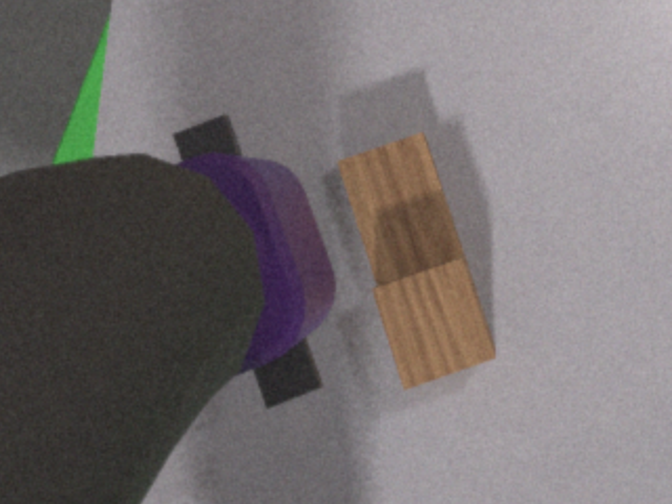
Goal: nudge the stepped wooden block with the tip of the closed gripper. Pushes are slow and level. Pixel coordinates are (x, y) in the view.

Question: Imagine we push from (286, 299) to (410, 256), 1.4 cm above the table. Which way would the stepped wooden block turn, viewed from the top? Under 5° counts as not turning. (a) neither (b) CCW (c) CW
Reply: c

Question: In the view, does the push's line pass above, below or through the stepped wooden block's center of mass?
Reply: Above it

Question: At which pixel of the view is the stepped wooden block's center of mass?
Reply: (421, 273)

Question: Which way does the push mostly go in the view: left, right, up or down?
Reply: right
